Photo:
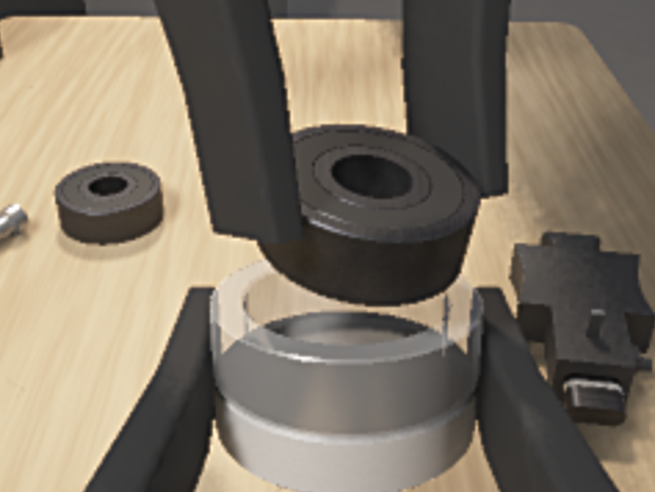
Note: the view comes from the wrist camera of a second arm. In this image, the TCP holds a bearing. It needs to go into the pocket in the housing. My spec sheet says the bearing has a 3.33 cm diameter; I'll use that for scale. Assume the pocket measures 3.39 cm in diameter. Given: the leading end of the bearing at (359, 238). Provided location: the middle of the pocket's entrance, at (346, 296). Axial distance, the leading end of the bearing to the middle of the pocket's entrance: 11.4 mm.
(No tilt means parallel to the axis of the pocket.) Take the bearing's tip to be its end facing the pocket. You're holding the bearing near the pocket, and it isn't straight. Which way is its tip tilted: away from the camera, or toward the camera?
away
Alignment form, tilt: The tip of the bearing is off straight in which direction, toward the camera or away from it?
The tip is off straight by 14° away from the camera.
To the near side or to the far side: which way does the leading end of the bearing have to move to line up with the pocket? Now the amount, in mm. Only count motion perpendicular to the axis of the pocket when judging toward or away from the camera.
Far side, 3 mm
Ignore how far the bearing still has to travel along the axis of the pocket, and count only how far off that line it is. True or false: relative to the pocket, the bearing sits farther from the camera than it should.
False
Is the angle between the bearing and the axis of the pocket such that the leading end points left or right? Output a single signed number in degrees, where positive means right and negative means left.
-9
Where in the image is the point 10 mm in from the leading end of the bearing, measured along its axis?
(370, 185)
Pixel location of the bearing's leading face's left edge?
(255, 224)
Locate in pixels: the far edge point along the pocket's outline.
(347, 258)
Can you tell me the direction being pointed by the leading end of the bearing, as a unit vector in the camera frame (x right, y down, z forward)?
[-0.14, 0.82, 0.56]
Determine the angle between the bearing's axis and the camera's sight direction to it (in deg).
56°
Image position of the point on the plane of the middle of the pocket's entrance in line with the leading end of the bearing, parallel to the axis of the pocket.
(358, 304)
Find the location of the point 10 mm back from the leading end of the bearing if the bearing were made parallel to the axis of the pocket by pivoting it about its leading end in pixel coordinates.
(360, 177)
